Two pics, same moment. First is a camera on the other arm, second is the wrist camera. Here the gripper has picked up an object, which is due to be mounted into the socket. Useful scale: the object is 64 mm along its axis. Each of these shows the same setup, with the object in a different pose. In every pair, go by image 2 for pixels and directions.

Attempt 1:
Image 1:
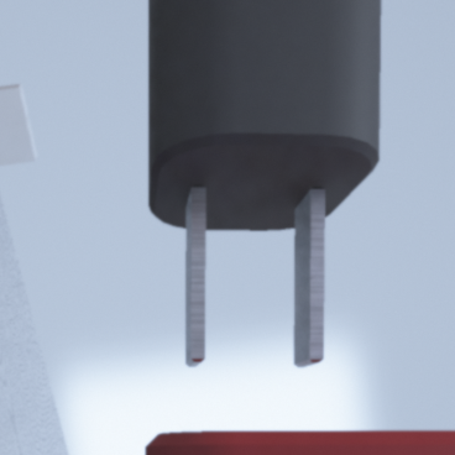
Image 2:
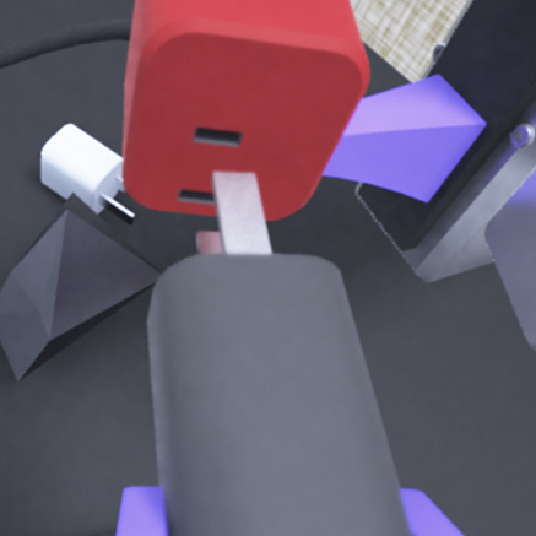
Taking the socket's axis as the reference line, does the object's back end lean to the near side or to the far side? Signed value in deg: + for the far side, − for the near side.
1

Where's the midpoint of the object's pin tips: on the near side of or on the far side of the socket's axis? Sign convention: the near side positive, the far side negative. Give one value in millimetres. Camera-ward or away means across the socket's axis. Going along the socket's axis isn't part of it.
-1

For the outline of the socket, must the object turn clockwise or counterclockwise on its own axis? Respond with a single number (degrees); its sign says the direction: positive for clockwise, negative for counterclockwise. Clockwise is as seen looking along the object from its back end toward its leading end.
2

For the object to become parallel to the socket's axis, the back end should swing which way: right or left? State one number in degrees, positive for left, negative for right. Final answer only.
3
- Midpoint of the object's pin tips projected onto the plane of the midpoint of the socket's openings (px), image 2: [220, 169]

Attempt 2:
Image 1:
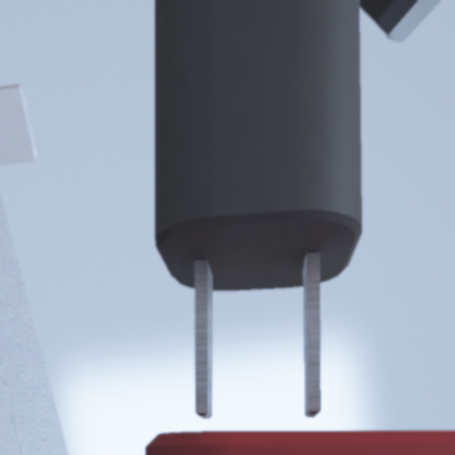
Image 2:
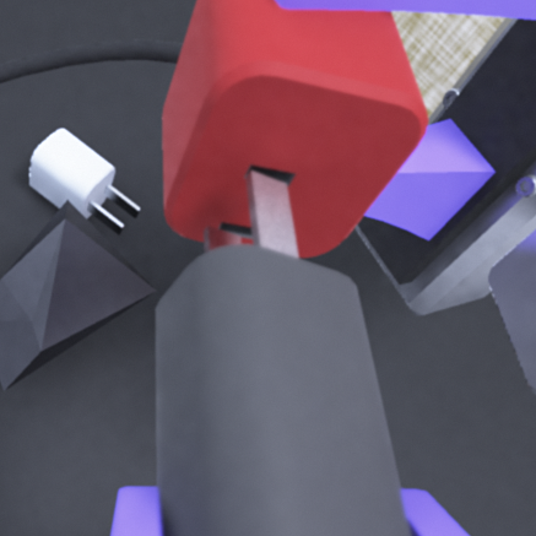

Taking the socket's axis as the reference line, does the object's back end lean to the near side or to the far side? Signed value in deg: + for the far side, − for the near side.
0

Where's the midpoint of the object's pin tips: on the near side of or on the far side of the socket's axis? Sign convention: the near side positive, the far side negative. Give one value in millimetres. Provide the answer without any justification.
3

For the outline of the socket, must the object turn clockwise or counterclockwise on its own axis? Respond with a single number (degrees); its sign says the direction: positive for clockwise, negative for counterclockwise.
-11

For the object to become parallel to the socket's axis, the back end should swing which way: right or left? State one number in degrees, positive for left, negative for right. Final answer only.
0
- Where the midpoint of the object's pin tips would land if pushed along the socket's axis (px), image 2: [241, 195]
